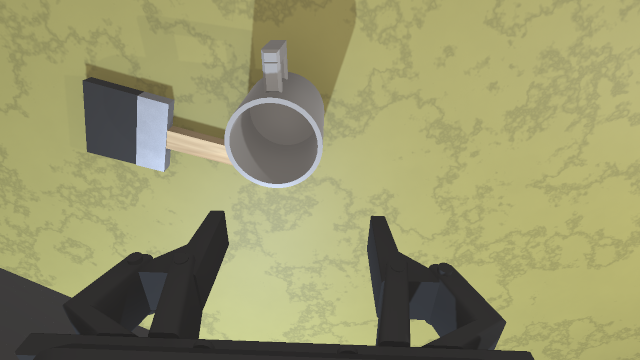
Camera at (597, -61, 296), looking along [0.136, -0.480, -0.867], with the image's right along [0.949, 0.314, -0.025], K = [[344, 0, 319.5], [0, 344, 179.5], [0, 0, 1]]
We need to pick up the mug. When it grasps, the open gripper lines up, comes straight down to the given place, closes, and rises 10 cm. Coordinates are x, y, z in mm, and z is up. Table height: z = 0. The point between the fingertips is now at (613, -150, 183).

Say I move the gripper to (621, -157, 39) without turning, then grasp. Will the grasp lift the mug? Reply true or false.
true

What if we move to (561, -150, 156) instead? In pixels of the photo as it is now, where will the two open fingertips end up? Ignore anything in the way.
(129, 162) and (256, 167)

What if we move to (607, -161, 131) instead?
(236, 183) and (341, 186)

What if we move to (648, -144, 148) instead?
(315, 195) and (431, 198)

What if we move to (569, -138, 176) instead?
(127, 164) and (274, 169)

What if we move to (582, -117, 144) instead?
(195, 102) and (324, 106)

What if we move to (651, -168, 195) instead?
(299, 300) and (437, 305)

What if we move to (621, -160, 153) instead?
(253, 209) and (369, 213)

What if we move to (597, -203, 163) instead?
(187, 272) and (298, 276)
